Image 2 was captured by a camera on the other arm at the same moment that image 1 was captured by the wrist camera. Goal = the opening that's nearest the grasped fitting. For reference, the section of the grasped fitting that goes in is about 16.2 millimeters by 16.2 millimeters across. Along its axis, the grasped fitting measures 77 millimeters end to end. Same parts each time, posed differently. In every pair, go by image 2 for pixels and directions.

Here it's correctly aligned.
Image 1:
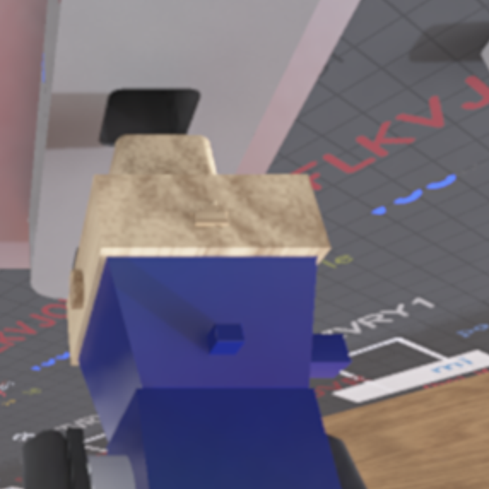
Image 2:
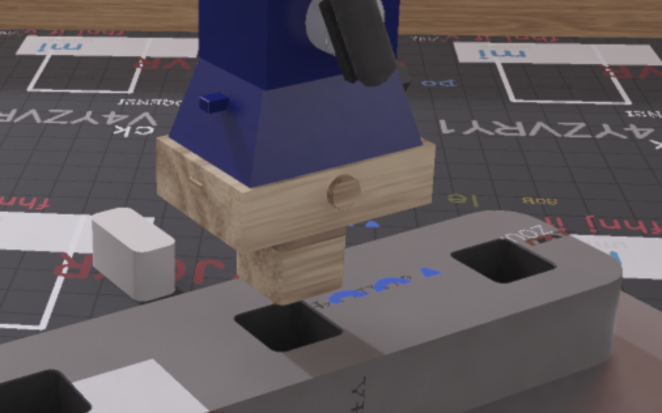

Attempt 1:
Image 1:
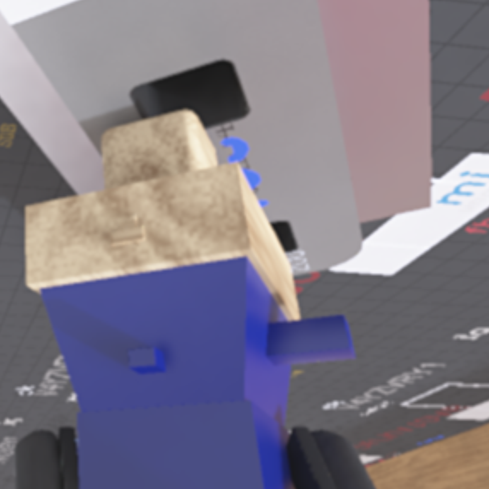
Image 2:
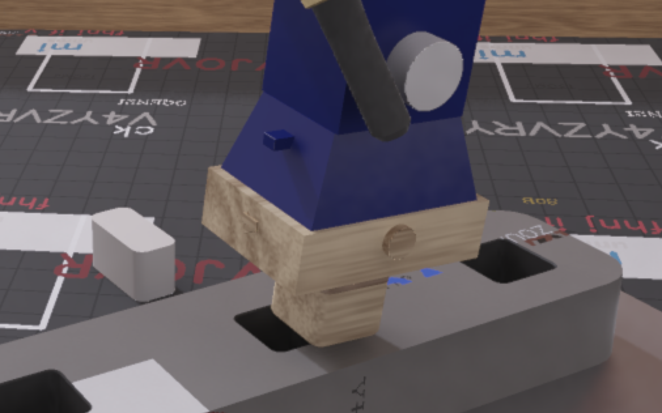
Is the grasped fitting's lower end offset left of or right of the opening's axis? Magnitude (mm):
7 mm right
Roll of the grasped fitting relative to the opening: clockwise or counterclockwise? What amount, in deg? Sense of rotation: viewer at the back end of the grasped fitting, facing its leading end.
1 degree counterclockwise
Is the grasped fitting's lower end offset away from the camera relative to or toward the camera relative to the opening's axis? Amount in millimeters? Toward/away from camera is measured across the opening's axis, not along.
3 mm toward
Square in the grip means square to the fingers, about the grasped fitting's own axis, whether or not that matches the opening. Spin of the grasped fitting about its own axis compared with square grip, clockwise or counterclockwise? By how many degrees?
29 degrees counterclockwise
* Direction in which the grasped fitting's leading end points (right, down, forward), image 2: [-0.06, 0.92, 0.39]
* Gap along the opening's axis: 3 mm

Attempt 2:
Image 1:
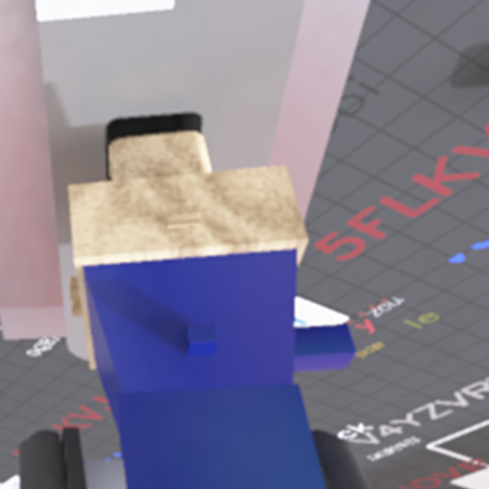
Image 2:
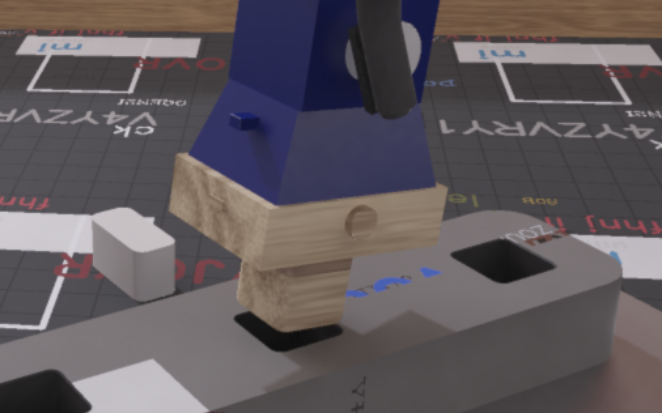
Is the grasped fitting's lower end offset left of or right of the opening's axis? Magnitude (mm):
0 mm
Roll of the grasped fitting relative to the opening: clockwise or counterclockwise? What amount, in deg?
2 degrees counterclockwise
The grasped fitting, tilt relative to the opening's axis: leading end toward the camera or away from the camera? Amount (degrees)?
5 degrees toward
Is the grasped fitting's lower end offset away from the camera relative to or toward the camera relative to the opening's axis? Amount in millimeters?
0 mm
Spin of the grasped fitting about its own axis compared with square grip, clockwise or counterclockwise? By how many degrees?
10 degrees counterclockwise
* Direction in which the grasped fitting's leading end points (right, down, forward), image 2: [-0.09, 0.95, 0.32]
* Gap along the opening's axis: 3 mm

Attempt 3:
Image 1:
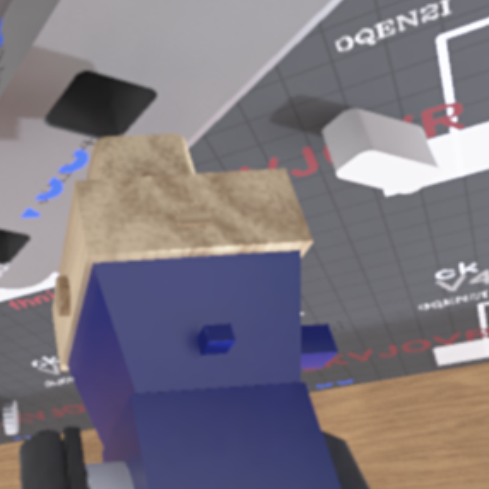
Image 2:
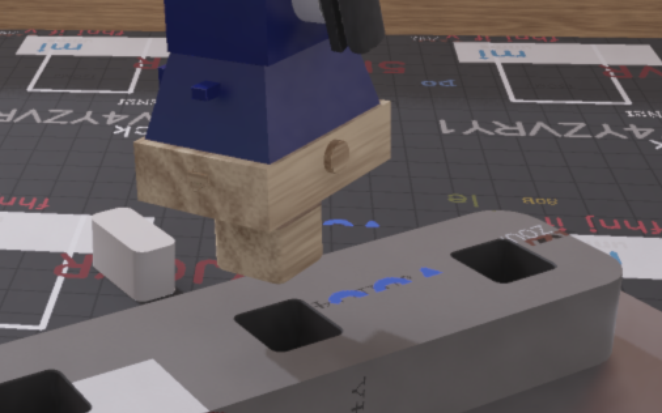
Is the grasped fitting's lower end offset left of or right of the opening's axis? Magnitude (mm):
4 mm left
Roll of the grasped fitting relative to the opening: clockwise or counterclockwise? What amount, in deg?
22 degrees counterclockwise
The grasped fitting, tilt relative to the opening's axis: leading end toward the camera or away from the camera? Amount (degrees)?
2 degrees toward
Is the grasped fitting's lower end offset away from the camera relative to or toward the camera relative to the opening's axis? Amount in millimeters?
3 mm away
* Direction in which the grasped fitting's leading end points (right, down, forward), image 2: [0.09, 0.94, 0.33]
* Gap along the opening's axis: 12 mm

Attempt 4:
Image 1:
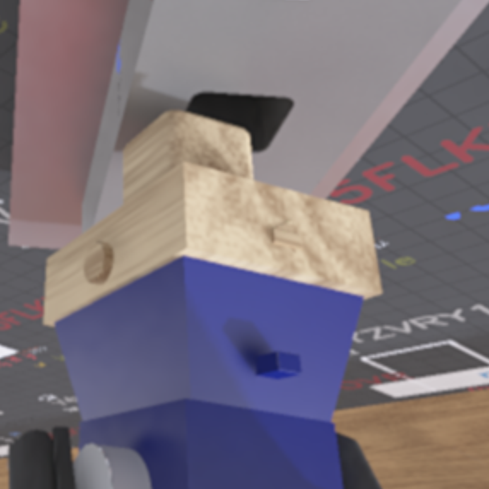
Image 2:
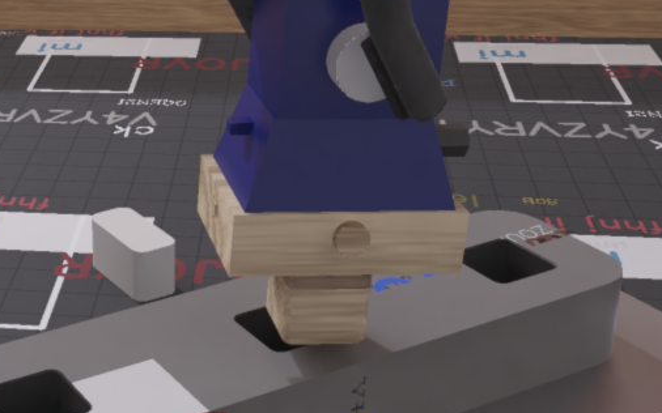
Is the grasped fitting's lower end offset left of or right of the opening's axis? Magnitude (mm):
5 mm right
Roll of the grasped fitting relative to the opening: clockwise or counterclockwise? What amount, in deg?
21 degrees clockwise
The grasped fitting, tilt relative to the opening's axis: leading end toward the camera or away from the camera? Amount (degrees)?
3 degrees toward
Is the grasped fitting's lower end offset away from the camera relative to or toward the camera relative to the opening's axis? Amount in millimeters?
7 mm toward
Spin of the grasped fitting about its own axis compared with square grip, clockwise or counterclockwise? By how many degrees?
20 degrees clockwise
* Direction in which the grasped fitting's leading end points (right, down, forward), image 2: [-0.02, 0.94, 0.34]
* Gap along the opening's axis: 4 mm
